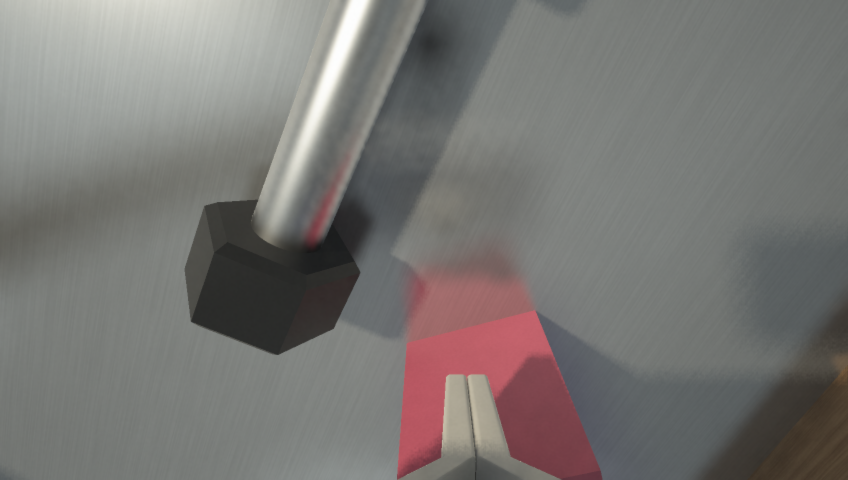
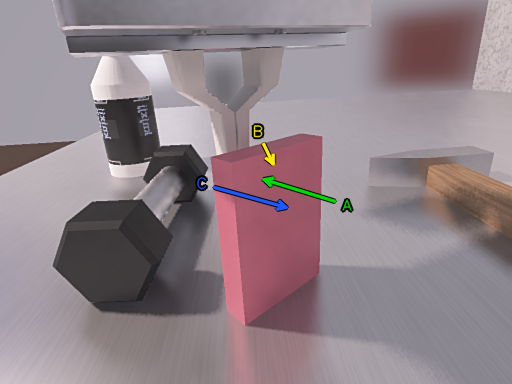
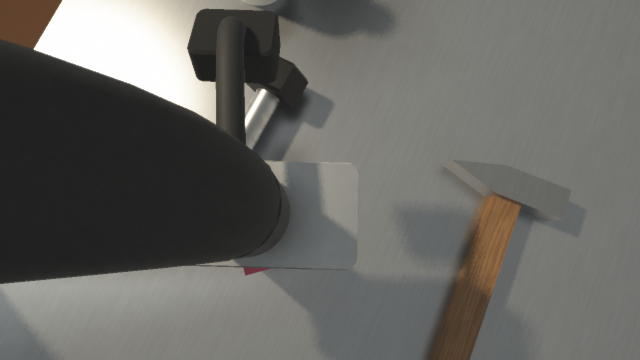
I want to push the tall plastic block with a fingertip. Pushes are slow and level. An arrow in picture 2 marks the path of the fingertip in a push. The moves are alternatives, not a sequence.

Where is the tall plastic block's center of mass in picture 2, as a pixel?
(274, 225)

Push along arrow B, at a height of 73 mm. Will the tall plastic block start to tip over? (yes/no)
yes

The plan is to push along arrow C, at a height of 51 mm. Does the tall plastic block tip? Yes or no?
Yes
